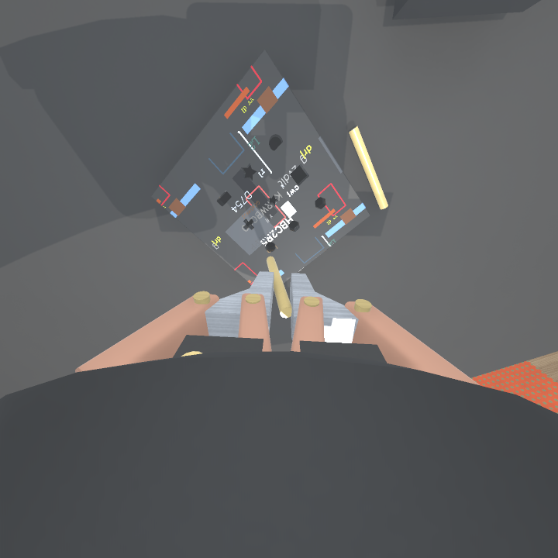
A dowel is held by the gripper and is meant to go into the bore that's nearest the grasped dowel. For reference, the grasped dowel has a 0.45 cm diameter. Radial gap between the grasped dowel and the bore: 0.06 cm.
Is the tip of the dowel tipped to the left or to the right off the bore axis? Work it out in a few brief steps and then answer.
Tip at [270, 260]
30 mm back along its center line: [279, 289]
If it were straight, that would be at [270, 289]
The difference has a component of 9.0 px to the right
At about 2.5 px/mm, that's 9.0 / 2.5 = 3.6 mm
Its back end leans asin(3.6 / 30) = 7° that way, so its tip points to the left
Final answer: left
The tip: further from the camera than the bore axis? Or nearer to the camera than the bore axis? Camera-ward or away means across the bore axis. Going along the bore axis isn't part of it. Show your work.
Tip at [270, 260], bore at [270, 247]
Gap along the axis ≈ 12.1 mm
Pushed straight in, it lands at [270, 252]
Its miss has a component of 5.1 px further from the camera
Scale that way ≈ 1.63 px/mm
Offset = 5.1 / 1.63 = 3.1 mm
Final answer: further
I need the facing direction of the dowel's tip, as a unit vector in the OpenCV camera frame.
[-0.16, -0.47, 0.87]
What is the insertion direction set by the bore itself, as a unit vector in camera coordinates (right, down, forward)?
[-0.04, -0.48, 0.88]
